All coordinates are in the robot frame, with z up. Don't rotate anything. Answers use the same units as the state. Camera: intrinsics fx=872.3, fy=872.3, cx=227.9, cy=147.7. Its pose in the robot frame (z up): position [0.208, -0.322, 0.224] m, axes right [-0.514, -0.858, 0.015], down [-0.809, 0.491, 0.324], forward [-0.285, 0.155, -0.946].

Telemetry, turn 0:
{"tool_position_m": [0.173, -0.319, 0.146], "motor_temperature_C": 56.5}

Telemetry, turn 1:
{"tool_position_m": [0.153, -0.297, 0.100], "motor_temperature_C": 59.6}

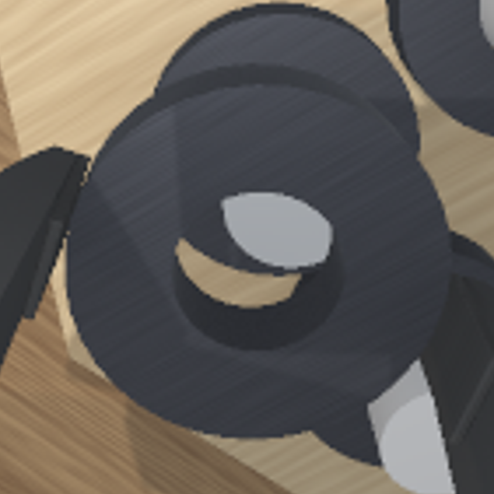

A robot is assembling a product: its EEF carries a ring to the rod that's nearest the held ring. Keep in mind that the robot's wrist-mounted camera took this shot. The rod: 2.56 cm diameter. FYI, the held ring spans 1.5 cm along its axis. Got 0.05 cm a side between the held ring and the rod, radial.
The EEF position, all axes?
[0.153, -0.297, 0.100]
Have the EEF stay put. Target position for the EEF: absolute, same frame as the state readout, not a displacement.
[0.153, -0.297, 0.100]
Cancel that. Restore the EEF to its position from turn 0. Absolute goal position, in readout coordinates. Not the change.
[0.173, -0.319, 0.146]
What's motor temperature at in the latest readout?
59.6 C
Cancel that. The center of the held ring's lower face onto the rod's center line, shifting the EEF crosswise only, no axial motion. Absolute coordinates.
[0.149, -0.304, 0.100]
